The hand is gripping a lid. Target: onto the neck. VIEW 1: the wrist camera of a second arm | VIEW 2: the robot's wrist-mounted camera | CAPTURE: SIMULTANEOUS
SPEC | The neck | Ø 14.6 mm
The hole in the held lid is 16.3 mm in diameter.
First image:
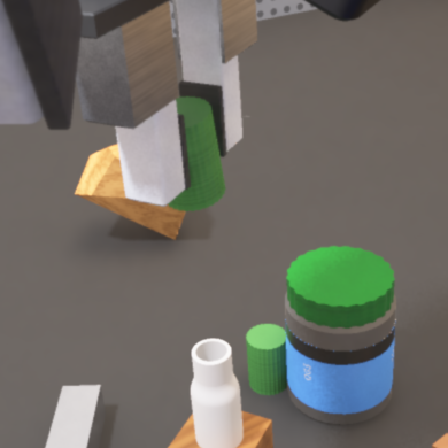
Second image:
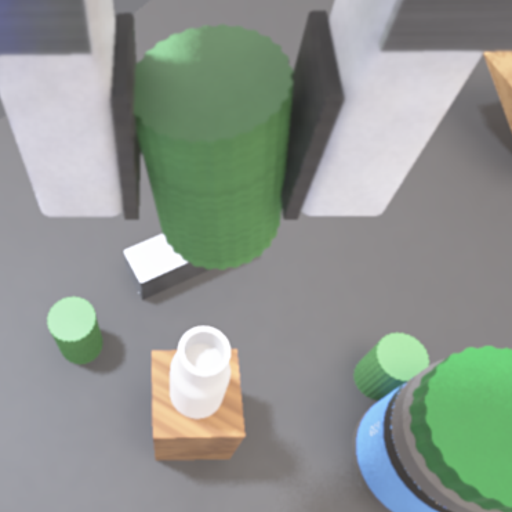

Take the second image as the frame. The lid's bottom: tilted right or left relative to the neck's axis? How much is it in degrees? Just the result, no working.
Right, 8 degrees

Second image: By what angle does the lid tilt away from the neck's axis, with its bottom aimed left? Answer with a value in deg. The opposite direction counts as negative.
-8

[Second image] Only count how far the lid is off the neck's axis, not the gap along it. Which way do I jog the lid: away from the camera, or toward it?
away

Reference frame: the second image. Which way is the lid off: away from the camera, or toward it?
toward

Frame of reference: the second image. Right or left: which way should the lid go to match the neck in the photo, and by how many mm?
Right, 2 mm

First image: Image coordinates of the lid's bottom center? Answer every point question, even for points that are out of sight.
(194, 192)

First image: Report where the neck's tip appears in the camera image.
(211, 351)

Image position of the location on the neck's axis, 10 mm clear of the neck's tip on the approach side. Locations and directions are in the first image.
(209, 329)

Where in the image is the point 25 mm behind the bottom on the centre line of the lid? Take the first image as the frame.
(180, 126)

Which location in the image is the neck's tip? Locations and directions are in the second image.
(204, 350)

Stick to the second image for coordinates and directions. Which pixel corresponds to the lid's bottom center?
(219, 218)

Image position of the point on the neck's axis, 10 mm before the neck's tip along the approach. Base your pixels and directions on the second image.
(206, 337)

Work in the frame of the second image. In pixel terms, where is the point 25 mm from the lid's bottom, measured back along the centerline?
(210, 108)

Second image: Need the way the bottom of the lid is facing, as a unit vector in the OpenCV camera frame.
[0.16, 0.47, 0.87]

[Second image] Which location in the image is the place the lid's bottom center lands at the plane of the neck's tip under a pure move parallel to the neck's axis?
(197, 352)

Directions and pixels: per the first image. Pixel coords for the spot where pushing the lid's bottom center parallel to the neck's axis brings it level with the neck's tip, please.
(210, 354)

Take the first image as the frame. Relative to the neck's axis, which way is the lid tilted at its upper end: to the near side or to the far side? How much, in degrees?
Near side, 6 degrees
